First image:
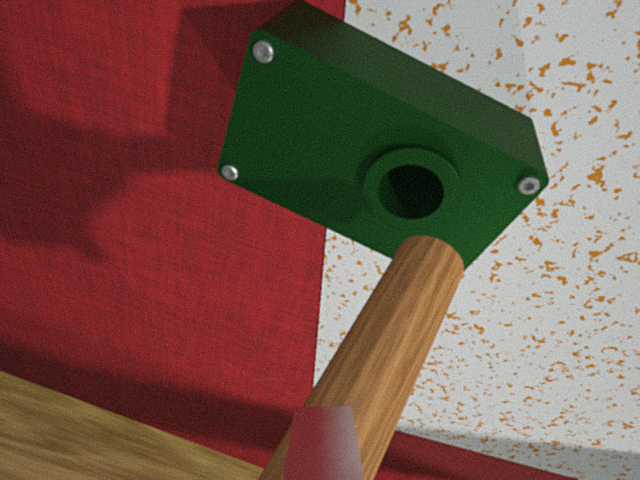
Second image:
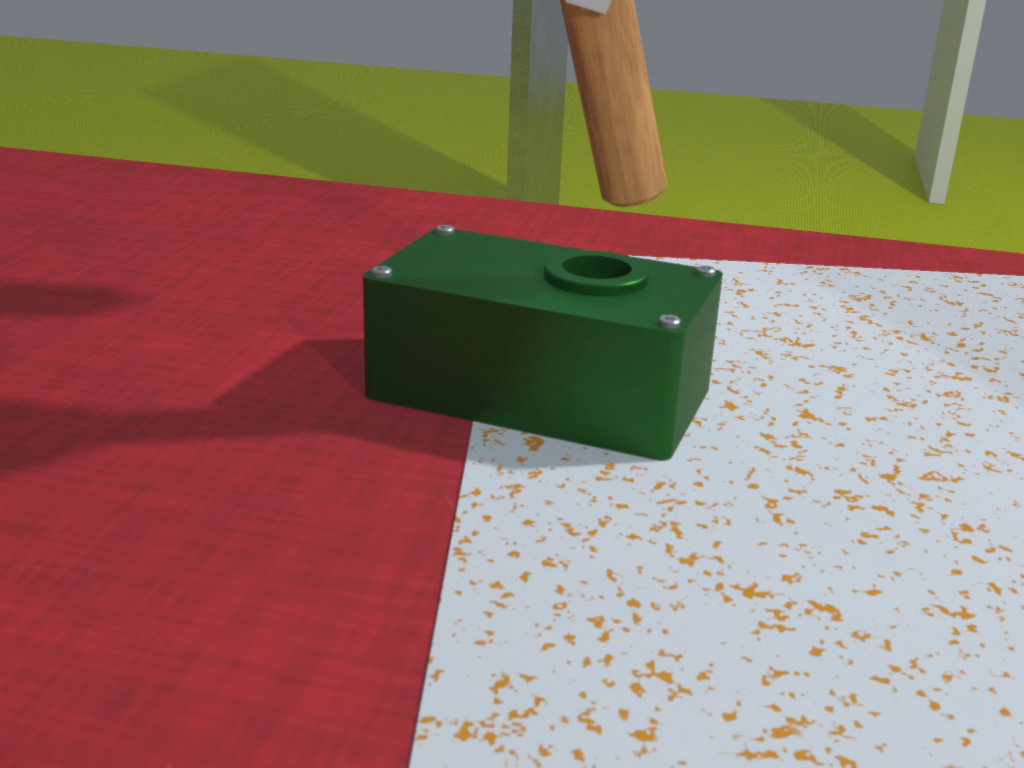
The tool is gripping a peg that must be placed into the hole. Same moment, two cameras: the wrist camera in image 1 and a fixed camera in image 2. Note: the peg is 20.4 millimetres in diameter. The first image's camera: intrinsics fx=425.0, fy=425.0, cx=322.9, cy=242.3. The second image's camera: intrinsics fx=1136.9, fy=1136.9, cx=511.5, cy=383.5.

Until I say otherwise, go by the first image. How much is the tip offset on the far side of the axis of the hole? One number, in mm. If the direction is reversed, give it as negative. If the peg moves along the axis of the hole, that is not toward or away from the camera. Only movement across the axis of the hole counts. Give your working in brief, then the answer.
The first image: tip at (432, 257), hole at (410, 193)
The second image: tip at (635, 195), hole at (596, 266)
Let g be the gap along the axis, d the offset away from the first image's camera, and s the offset to the right in the first image
s ≈ 9.5 mm
In the first image it looks 18.4 mm out along the axis: 0.55 g + 0.83 d - 0.05 s = 18.4
In the second image it looks 22.5 mm out along the axis: 0.94 g - 0.33 d + 0.05 s = 22.5
Solving: g = 25.5 mm, d = 5.9 mm
=> 5.9
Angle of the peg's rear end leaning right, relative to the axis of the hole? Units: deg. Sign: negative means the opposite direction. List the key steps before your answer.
Tip at (432, 257)
50 mm back along its center line: (360, 395)
If it were straight, that would be at (420, 408)
The difference has a component of 61.5 px left
At about 4.5 px/mm, that's 61.5 / 4.5 = 13.7 mm
Its rear end leans asin(13.7 / 50) = 16° that way, so its tip points right
=> -16
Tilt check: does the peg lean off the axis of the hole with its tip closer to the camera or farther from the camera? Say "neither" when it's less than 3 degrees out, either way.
closer
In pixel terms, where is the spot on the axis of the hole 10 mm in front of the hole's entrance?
(407, 210)
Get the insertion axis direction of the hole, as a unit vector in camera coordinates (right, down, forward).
[0.24, -0.64, 0.73]
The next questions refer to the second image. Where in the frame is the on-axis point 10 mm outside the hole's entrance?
(598, 237)
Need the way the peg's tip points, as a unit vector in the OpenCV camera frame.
[0.23, 0.84, 0.49]
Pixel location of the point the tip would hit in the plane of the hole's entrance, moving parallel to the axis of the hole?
(628, 273)
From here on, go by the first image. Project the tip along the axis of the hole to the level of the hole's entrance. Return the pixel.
(436, 209)
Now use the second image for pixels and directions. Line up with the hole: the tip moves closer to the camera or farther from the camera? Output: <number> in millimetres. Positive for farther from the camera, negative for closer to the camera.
4.1
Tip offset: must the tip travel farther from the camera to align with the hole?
yes
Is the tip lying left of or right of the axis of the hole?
right
